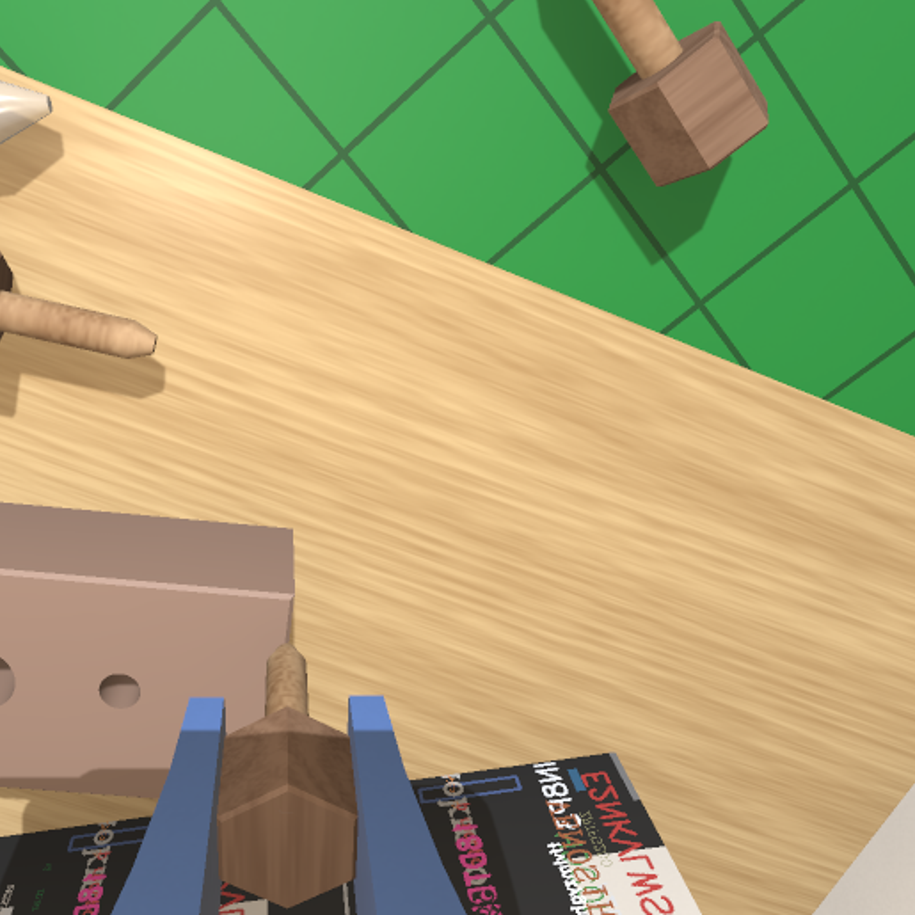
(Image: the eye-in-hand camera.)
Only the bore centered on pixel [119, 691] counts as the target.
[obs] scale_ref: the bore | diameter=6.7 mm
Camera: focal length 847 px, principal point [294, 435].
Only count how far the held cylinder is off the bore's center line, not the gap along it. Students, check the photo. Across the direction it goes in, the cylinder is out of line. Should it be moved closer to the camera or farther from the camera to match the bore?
Farther
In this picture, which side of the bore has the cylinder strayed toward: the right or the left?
It has strayed toward the right.
